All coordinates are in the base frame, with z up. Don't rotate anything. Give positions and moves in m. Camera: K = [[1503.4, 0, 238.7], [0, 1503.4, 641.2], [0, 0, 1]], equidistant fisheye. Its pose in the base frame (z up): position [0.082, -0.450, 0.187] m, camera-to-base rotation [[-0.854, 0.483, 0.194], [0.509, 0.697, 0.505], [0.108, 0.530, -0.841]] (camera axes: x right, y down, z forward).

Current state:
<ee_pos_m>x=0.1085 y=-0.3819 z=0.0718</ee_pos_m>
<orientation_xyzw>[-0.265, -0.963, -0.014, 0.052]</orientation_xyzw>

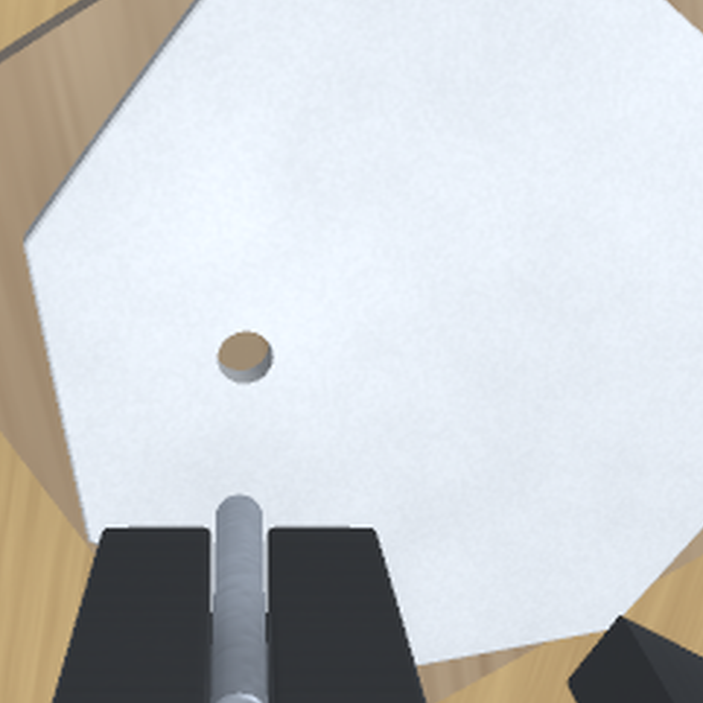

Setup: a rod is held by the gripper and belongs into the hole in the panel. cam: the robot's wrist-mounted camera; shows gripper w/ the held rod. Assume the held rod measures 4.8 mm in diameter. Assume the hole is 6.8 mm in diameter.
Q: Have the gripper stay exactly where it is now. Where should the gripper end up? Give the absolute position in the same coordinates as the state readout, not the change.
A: x=0.1085 y=-0.3819 z=0.0718

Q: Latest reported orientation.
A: [-0.265, -0.963, -0.014, 0.052]
